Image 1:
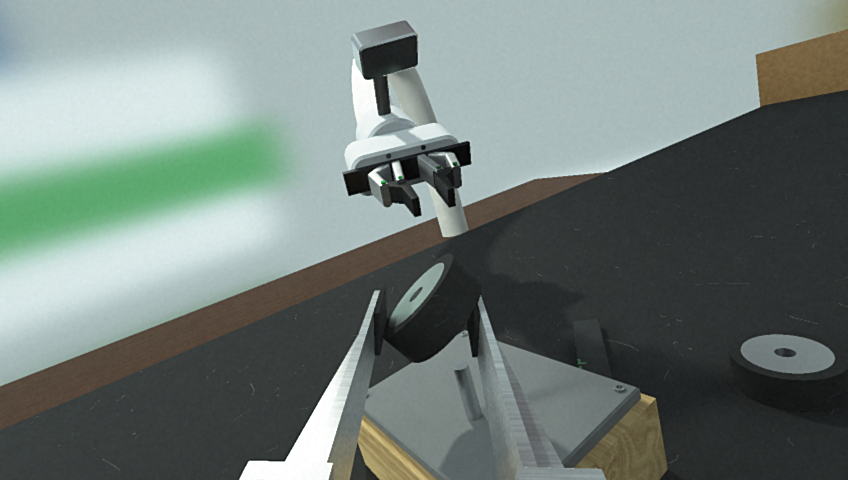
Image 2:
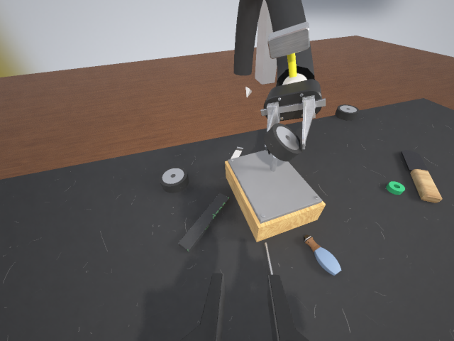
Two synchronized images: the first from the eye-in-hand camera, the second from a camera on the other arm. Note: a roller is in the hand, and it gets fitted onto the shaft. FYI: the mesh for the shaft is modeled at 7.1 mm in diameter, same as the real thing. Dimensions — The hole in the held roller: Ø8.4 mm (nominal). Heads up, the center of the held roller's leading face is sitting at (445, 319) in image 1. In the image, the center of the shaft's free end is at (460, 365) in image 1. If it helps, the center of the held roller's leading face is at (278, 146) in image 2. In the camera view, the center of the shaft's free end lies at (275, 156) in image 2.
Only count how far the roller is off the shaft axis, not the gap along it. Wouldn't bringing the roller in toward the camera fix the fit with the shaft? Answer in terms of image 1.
Yes

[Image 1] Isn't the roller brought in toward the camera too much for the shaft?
No

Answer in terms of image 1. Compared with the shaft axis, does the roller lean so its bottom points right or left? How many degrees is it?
Right, 32 degrees

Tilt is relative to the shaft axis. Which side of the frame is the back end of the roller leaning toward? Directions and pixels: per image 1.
Left
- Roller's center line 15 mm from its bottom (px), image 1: (420, 297)
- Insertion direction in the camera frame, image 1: [0.27, 0.94, 0.22]
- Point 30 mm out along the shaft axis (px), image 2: (279, 137)
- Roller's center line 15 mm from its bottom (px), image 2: (286, 139)
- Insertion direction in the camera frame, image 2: [0.04, 0.71, 0.70]
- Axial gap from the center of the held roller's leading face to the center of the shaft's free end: 20.1 mm
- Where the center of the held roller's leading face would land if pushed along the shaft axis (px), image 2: (275, 158)
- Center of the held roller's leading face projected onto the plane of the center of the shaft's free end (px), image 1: (457, 360)

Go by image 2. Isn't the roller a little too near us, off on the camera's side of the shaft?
Yes

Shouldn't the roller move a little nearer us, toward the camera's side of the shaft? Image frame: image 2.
No
